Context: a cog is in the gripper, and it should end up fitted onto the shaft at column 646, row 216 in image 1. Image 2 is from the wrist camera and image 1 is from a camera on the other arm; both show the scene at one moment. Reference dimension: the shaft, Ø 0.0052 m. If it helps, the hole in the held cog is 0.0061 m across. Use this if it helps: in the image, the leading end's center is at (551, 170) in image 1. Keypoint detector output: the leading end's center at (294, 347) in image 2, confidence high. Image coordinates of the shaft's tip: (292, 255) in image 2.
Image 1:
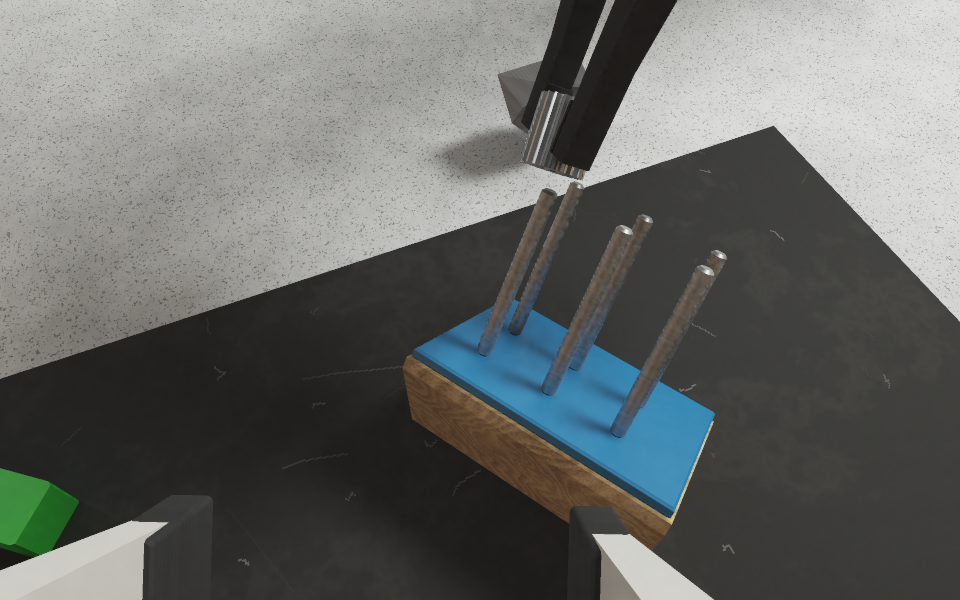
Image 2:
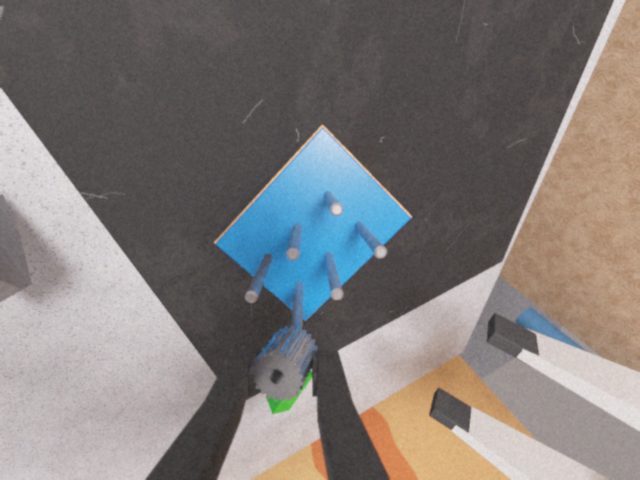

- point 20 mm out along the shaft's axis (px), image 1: (675, 158)
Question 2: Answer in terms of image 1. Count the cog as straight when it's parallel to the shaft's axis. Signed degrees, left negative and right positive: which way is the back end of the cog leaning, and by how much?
-6°
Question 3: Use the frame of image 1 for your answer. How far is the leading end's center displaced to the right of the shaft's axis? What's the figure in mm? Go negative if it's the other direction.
-33
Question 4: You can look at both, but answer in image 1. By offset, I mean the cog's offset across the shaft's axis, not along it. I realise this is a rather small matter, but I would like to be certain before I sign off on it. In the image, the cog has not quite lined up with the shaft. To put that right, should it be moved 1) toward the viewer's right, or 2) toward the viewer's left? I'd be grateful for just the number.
1
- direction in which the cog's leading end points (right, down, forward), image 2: [0.23, -0.18, 0.96]
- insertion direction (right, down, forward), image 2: [-0.04, -0.23, 0.97]
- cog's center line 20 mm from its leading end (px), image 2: (277, 375)
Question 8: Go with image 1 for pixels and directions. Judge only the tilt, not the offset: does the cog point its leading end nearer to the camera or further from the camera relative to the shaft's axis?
nearer
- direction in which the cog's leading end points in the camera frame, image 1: [-0.30, 0.94, 0.15]
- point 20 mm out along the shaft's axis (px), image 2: (290, 270)
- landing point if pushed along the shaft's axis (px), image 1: (543, 188)
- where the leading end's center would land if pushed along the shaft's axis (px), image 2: (295, 340)
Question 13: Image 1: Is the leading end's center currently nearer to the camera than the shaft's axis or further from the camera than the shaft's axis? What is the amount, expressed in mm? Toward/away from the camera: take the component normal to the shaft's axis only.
nearer, 20 mm
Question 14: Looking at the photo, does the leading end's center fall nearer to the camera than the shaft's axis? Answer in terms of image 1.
yes
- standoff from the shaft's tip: 6 mm
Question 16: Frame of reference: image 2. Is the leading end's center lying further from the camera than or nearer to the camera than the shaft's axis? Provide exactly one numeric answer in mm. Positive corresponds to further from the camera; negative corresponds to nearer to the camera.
38
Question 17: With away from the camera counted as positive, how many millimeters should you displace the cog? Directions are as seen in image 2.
-38 mm
